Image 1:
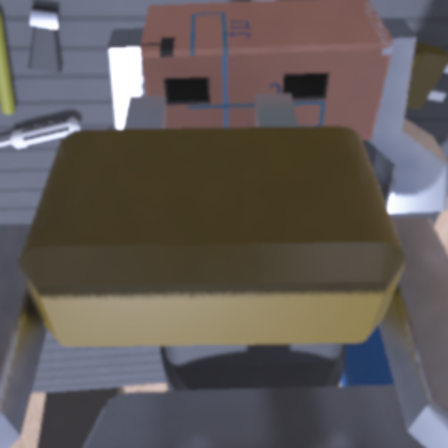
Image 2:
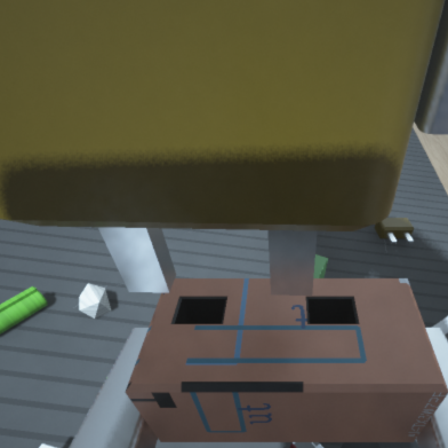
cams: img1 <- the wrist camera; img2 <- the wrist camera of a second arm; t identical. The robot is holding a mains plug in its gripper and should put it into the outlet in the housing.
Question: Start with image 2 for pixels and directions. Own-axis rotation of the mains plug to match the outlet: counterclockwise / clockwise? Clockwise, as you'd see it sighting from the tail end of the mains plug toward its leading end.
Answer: counterclockwise
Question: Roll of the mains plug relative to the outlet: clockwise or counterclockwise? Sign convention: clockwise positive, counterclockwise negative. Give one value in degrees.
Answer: +2
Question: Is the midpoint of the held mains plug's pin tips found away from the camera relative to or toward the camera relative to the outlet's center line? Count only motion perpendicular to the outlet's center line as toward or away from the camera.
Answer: away
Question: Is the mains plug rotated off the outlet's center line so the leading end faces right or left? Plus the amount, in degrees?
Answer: 0°
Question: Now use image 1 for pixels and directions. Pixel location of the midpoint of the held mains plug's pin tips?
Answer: (210, 102)
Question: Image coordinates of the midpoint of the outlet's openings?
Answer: (246, 89)
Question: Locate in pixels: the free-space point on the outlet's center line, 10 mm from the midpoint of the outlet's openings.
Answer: (249, 122)
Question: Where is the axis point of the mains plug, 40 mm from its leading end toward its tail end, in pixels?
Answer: (212, 302)
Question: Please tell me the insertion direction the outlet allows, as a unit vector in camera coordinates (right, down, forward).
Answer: [-0.01, -0.65, 0.76]
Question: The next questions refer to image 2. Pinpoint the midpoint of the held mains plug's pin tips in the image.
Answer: (222, 286)
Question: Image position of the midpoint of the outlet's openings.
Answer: (266, 309)
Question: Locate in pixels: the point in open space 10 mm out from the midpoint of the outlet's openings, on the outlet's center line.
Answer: (263, 265)
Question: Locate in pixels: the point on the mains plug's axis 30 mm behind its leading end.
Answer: (181, 72)
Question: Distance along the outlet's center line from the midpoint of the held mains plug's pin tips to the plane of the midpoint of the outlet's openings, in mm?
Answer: 4.8 mm
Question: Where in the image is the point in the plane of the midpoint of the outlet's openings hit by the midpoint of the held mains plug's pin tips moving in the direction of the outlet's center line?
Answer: (226, 306)
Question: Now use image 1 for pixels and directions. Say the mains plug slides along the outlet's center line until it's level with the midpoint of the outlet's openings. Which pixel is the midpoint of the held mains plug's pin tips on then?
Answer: (210, 87)
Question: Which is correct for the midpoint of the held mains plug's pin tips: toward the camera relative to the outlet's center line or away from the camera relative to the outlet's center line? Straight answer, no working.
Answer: toward
